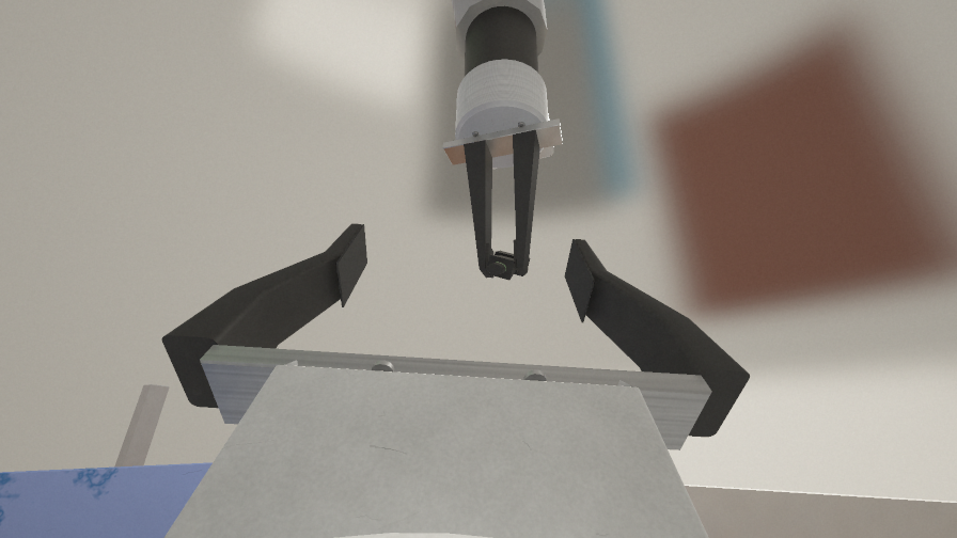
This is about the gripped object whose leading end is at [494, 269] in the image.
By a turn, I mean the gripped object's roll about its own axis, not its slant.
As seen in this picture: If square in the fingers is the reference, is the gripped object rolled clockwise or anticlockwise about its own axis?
Clockwise
